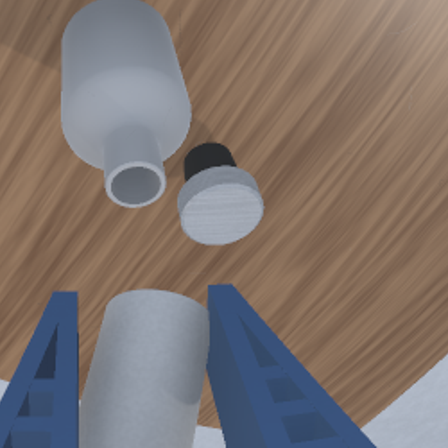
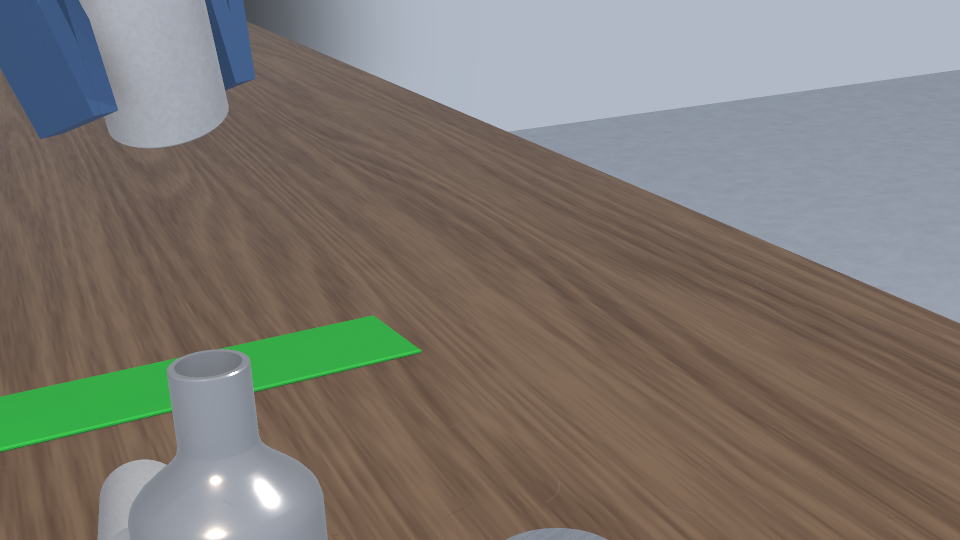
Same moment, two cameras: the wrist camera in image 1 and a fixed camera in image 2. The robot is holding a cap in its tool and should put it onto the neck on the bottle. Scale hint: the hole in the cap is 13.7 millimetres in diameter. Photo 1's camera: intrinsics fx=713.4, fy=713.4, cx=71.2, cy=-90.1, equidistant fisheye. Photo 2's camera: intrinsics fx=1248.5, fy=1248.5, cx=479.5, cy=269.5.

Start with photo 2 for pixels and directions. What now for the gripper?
Swing the cap's back end 6 deg to the right and 17 deg away from the viewer, pivoting on its leading end. Shift the cap 1 mm to the right and 3 mm toward the viewer. Then push it straight on.
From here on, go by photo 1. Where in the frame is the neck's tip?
(135, 185)
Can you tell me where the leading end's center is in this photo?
(159, 316)
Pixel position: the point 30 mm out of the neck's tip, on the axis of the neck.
(149, 286)
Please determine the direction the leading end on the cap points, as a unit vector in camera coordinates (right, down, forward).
[0.24, -0.46, 0.86]
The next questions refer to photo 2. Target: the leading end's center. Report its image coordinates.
(169, 118)
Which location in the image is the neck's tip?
(208, 363)
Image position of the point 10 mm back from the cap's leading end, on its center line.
(154, 59)
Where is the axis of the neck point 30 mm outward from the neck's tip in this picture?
(185, 183)
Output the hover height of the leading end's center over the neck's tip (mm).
40
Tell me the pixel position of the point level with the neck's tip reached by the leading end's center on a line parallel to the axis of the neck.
(200, 359)
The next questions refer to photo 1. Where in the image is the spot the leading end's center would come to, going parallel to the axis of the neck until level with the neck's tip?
(139, 176)
